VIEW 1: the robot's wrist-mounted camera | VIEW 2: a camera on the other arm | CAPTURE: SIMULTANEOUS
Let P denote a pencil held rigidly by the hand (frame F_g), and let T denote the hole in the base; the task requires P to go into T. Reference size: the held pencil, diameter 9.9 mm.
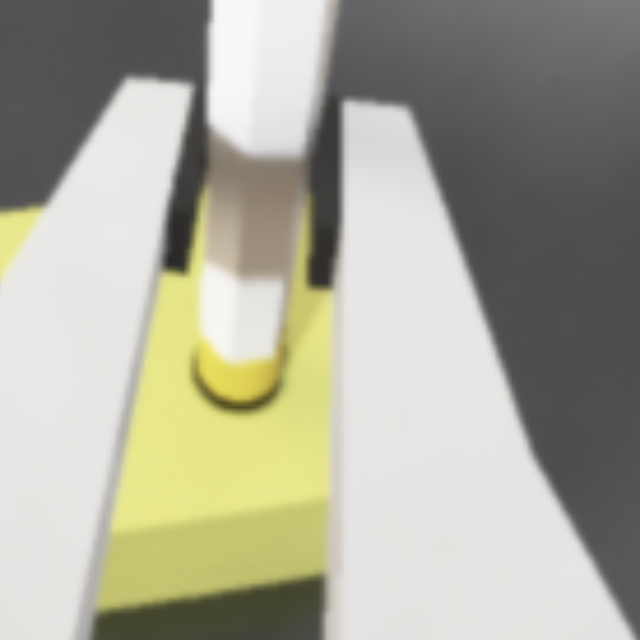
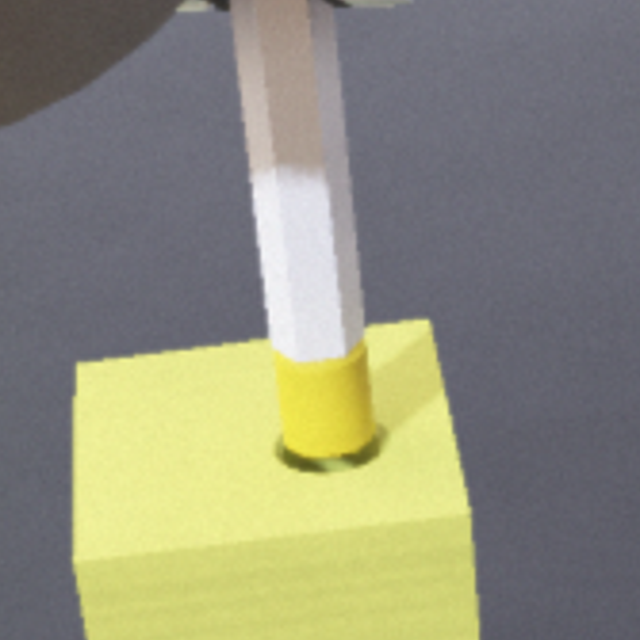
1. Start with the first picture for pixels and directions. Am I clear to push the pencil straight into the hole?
Yes. It's lined up and straight, so guide it straight in.
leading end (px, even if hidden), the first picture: (239, 365)
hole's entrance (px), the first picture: (241, 368)
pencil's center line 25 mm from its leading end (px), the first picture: (248, 277)
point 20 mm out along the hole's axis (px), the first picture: (248, 299)
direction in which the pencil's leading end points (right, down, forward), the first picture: [-0.04, 0.54, 0.84]
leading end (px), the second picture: (330, 441)
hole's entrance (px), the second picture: (331, 443)
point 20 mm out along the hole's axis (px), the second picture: (313, 277)
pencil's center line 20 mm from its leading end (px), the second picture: (311, 275)
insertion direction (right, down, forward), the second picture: [0.14, 0.80, 0.58]
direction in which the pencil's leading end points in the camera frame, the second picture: [0.15, 0.80, 0.59]
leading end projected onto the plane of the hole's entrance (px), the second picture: (330, 442)
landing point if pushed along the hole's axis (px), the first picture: (239, 366)
